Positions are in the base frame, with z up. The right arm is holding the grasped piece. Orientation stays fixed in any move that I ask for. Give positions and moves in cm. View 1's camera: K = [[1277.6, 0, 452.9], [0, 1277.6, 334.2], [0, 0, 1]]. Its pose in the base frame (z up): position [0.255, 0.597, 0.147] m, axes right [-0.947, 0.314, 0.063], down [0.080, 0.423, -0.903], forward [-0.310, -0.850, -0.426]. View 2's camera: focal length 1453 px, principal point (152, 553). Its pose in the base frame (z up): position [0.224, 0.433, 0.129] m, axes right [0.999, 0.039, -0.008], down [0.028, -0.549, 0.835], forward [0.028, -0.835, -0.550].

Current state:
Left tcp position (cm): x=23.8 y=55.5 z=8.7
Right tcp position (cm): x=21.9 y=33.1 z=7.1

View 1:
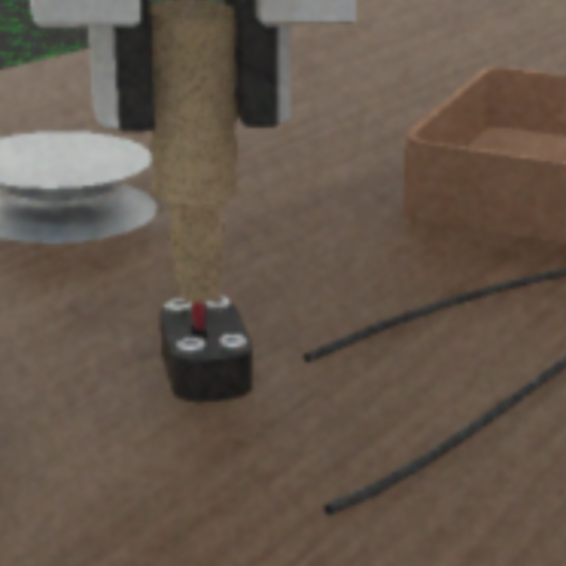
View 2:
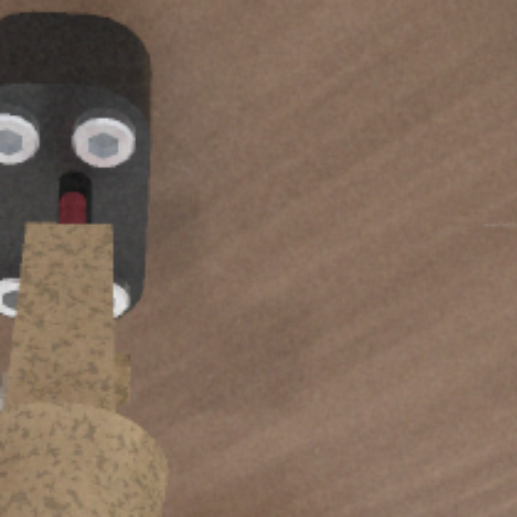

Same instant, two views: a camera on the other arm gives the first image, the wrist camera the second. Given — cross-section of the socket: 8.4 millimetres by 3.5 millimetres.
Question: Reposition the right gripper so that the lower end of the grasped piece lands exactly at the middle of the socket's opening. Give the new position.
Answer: x=21.9 y=33.1 z=6.9
